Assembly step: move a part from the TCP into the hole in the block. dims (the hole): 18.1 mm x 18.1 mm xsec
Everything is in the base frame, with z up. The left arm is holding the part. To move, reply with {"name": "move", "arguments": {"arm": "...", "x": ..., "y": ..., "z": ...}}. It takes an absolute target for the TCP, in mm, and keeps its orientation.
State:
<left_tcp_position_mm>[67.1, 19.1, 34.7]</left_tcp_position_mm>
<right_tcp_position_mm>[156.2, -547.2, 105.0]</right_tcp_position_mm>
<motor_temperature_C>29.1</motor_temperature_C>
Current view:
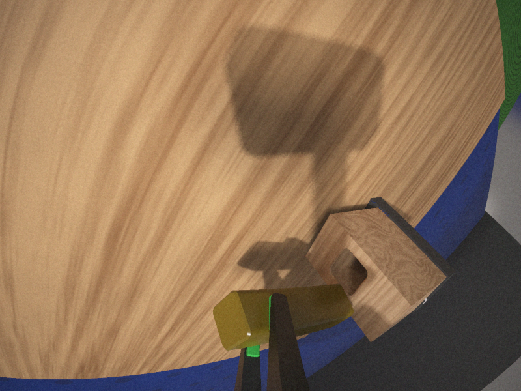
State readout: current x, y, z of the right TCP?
[156.2, -547.2, 105.0]
